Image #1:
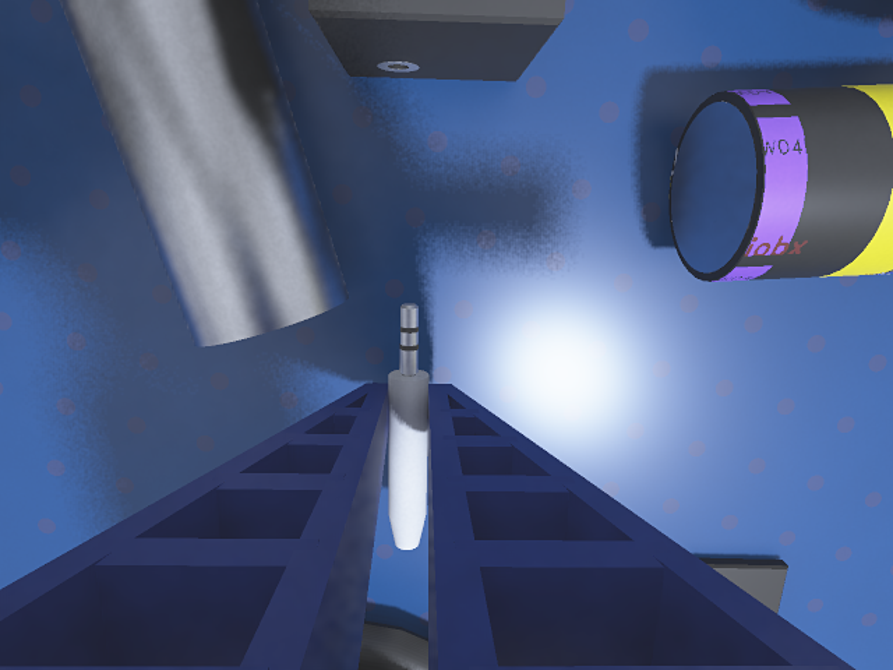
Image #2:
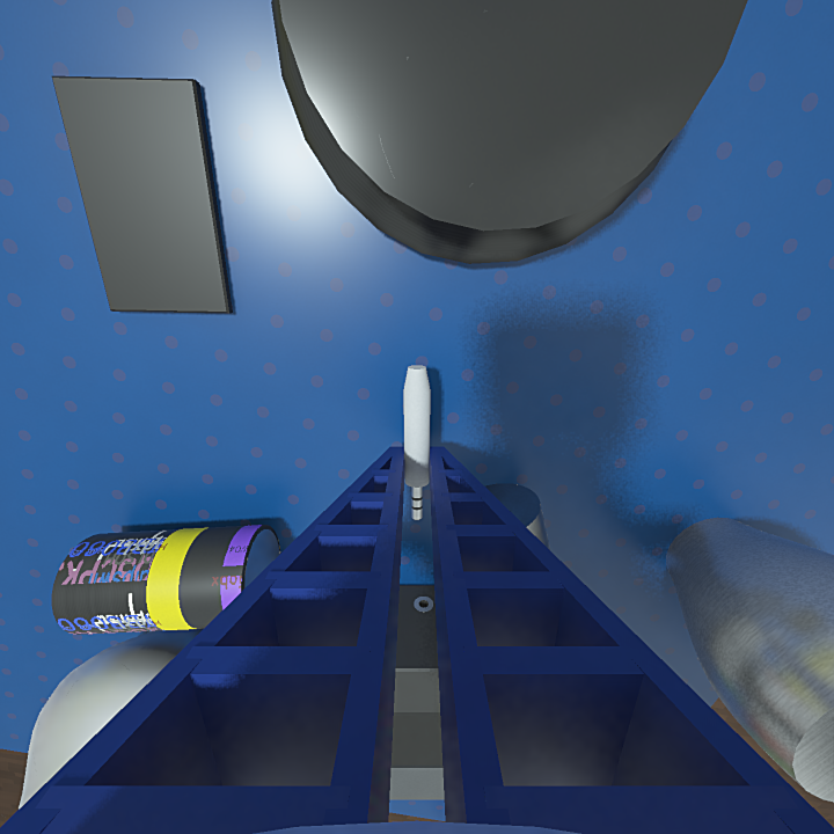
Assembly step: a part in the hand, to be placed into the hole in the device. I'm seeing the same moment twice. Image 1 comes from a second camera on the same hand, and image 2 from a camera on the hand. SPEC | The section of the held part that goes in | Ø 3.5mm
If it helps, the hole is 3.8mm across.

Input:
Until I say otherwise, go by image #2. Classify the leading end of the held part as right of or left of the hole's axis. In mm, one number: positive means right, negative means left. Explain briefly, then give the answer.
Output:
Leading end at (417, 517), hole at (423, 603)
Gap along the axis ≈ 42.5 mm
Pushed straight in, it lands at (417, 613)
Its miss has a component of 6.6 px left
Scale that way ≈ 2.64 px/mm
Offset = 6.6 / 2.64 = 2.5 mm
Final answer: -2.5

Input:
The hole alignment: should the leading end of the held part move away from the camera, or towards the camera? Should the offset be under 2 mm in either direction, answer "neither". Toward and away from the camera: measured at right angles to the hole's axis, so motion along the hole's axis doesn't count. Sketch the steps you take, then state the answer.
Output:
Image #2: leading end at (417, 517), hole at (423, 603)
Image #1: leading end at (409, 304), hole at (398, 66)
Let g be the gap along the axis, d the offset away from image #2's camera, and s the offset to the right in image #2
s ≈ -2.5 mm
In image #2 it looks 26.0 mm out along the axis: 0.69 g + 0.72 d + 0.01 s = 26.0
In image #1 it looks 40.5 mm out along the axis: 0.98 g + 0.22 d + 0.01 s = 40.5
Solving: g = 42.3 mm, d = -4.4 mm
Final answer: away
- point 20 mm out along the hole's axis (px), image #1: (397, 182)
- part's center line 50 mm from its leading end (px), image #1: (407, 536)
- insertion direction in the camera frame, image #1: [0.02, -0.97, -0.24]
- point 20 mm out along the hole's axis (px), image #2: (423, 562)
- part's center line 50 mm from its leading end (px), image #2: (417, 372)
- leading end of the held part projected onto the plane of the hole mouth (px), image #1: (412, 60)

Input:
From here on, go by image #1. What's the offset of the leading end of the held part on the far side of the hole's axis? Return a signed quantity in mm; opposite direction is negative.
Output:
-4.7

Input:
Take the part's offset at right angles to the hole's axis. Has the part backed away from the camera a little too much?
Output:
No
